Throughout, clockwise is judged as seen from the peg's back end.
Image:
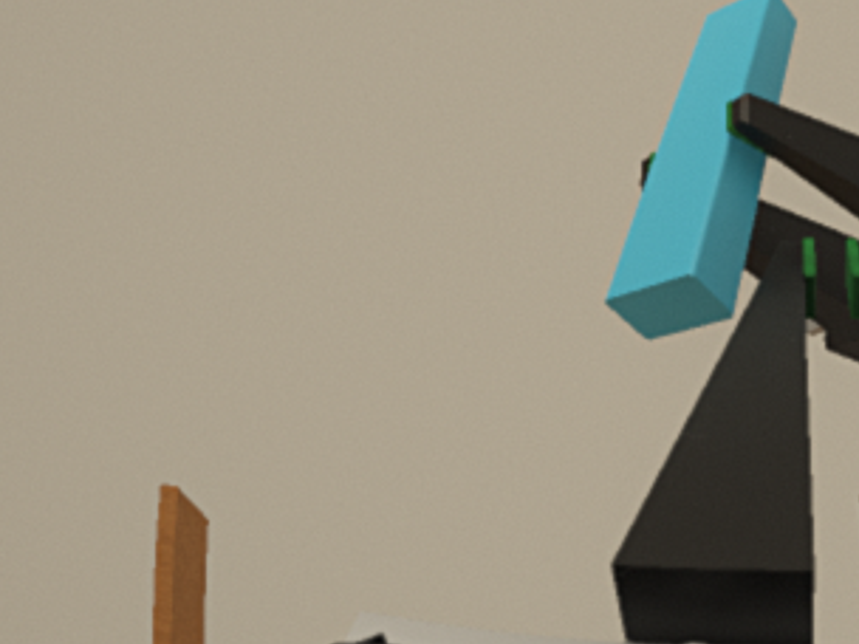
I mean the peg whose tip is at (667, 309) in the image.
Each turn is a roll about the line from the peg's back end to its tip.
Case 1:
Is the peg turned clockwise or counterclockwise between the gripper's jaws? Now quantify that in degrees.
10° counterclockwise
